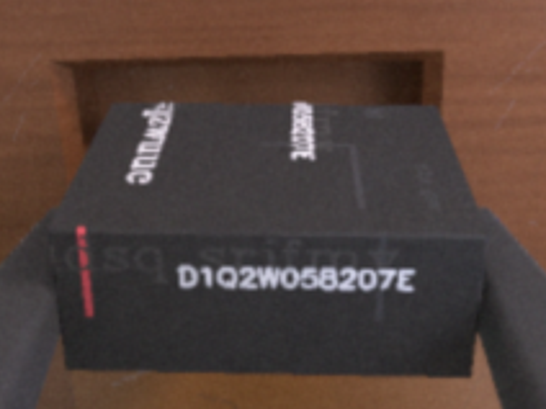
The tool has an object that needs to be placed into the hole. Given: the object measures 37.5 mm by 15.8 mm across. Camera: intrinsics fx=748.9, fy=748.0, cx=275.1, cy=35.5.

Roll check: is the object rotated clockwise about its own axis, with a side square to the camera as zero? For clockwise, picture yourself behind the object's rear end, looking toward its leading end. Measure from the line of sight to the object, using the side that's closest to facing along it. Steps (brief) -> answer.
Across its leading end, its midline runs from [118, 160] to [431, 164]
Square to the camera, that would run from [118, 154] to [430, 170]
So it's rolled about 3° anticlockwise
Answer: No
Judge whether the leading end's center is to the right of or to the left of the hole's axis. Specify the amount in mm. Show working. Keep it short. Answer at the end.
Leading end at [274, 162], hole at [250, 148]
Gap along the axis ≈ 3.0 mm
Pushed straight in, it lands at [274, 149]
Its miss has a component of 24.9 px to the right
Scale that way ≈ 8.08 px/mm
Offset = 24.9 / 8.08 = 3.1 mm
Answer: 3.1 mm right
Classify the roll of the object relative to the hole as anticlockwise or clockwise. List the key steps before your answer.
Across its leading end, its midline runs from [118, 160] to [431, 164]
Matched to the hole, that would run from [119, 165] to [431, 158]
So it's rolled about 2° clockwise
Answer: Clockwise
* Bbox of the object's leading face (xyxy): [113, 101, 436, 220]
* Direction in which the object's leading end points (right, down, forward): [0.02, -0.35, 0.94]
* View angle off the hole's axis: 29°
